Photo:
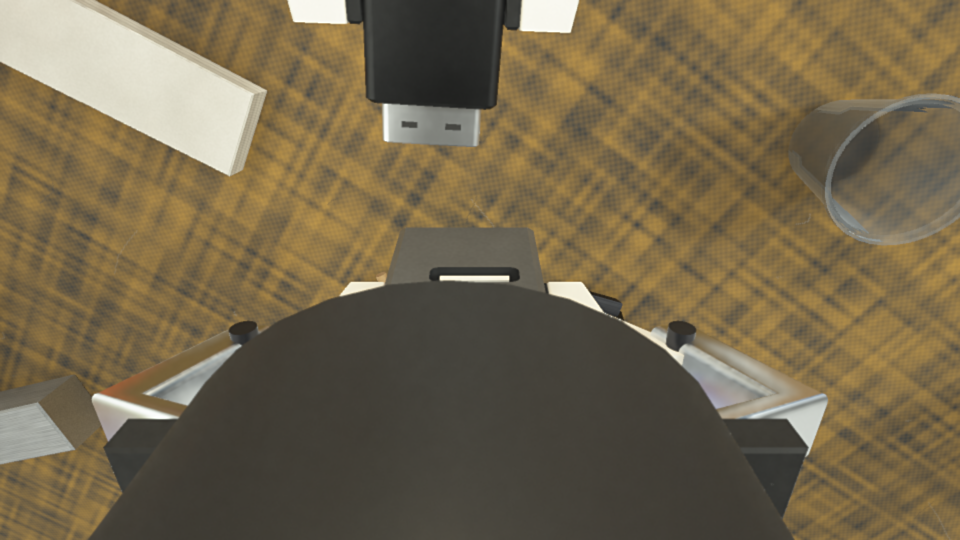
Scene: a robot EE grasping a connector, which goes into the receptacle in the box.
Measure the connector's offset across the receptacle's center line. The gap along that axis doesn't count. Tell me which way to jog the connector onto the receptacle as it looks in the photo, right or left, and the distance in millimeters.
Right, 7 millimeters
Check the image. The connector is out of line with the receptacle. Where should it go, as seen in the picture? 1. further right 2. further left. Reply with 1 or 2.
1
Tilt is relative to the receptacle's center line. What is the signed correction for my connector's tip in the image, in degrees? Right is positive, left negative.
4°
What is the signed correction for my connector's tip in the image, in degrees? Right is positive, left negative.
4°
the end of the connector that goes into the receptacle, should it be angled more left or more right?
right
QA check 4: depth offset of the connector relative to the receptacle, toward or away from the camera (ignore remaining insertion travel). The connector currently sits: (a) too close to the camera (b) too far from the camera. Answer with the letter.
b
